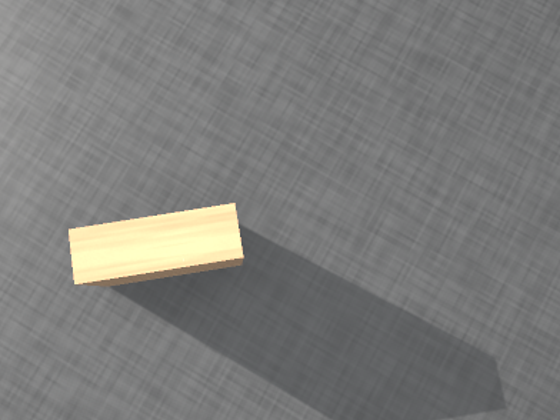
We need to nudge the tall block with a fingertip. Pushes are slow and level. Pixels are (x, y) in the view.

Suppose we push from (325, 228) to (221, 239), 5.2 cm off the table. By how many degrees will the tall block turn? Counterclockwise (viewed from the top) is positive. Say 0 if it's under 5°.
0

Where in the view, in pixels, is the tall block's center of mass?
(164, 249)

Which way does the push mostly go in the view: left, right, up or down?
left
